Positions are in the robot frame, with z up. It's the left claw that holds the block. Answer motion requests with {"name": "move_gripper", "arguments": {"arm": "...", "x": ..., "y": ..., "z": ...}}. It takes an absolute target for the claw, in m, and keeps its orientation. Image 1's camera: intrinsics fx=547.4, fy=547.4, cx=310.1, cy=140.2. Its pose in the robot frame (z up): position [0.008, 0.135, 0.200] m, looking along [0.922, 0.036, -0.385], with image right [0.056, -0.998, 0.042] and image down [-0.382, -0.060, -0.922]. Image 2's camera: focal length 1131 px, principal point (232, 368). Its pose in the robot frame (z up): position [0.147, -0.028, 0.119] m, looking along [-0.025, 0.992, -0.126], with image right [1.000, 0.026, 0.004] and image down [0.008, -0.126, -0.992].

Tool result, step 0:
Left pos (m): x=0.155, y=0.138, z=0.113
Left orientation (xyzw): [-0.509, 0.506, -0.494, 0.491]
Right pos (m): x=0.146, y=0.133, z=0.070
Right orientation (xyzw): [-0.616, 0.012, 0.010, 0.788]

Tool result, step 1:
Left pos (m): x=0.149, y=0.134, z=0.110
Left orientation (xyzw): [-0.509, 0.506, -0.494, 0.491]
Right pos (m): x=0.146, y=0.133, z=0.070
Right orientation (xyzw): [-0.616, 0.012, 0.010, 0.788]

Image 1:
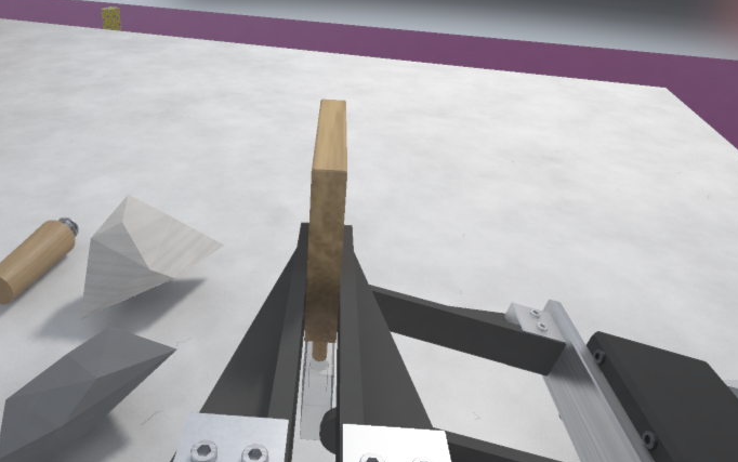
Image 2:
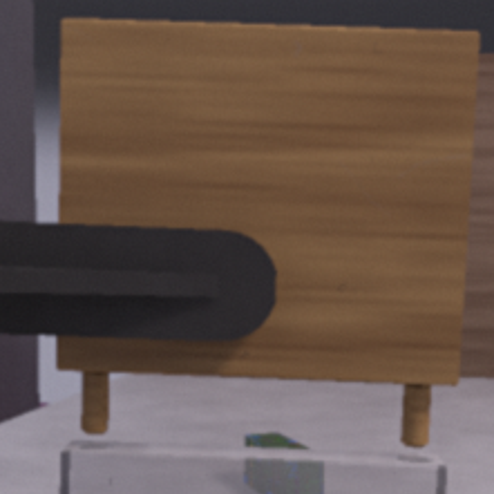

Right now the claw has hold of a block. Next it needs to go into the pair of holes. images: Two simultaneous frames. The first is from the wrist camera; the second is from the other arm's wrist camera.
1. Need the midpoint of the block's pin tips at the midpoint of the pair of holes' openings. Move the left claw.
{"name": "move_gripper", "arguments": {"arm": "left", "x": 0.149, "y": 0.134, "z": 0.108}}
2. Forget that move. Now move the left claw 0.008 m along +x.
{"name": "move_gripper", "arguments": {"arm": "left", "x": 0.157, "y": 0.134, "z": 0.110}}
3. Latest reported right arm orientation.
[-0.616, 0.012, 0.010, 0.788]
